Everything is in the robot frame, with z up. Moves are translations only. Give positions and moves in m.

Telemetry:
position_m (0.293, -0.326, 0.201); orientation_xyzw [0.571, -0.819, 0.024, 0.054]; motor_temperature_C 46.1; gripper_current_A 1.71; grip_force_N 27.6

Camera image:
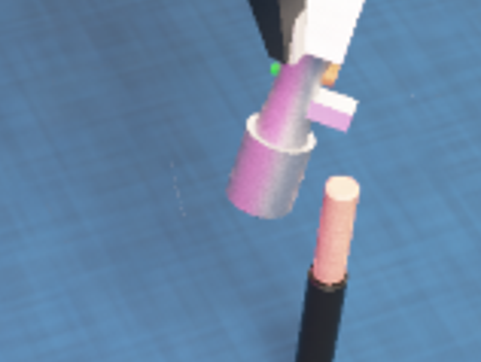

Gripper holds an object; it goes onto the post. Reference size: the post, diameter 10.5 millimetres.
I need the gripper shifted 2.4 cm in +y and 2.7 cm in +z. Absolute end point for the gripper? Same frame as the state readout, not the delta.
(0.293, -0.302, 0.228)

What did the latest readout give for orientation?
[0.571, -0.819, 0.024, 0.054]
